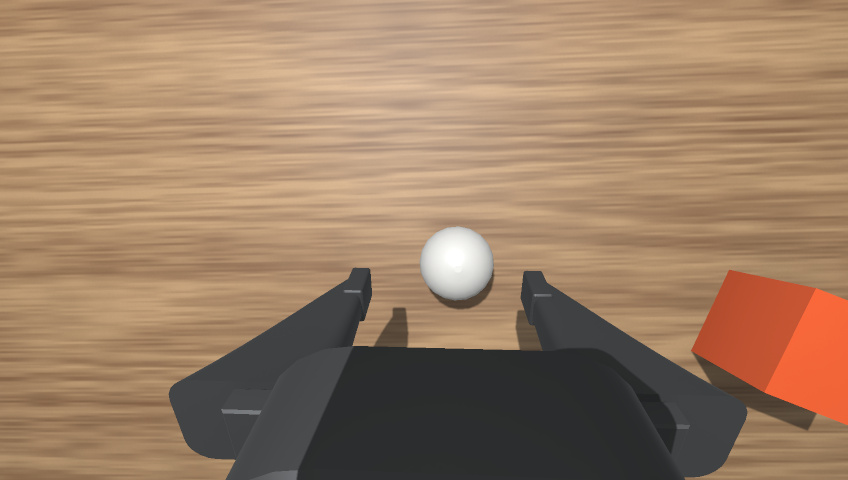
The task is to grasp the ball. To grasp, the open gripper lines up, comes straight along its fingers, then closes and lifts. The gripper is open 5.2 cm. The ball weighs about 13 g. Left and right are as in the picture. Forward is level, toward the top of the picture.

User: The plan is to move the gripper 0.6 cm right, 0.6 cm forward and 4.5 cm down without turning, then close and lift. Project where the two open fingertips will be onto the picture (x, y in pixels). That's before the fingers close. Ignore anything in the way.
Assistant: (400, 250) and (513, 252)

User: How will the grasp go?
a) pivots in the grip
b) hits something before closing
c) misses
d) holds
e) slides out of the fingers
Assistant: d

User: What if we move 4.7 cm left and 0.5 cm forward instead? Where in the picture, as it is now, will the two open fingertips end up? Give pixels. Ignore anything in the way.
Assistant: (239, 265) and (385, 268)

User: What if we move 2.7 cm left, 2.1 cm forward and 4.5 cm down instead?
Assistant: (330, 218) and (442, 219)

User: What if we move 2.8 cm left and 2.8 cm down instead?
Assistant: (318, 269) and (441, 271)
